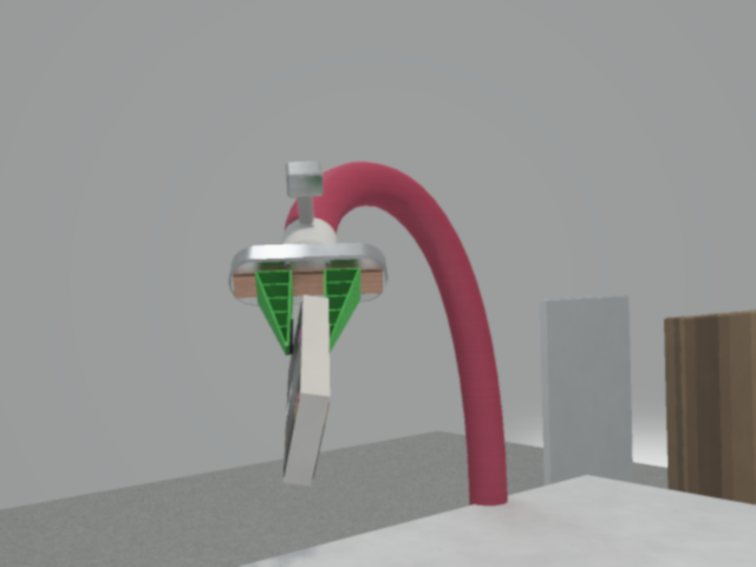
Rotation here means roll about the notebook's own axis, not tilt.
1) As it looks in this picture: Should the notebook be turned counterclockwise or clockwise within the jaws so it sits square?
counterclockwise
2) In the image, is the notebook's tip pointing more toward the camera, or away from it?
toward
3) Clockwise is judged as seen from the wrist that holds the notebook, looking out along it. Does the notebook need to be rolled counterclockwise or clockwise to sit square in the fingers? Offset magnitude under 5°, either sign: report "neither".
clockwise
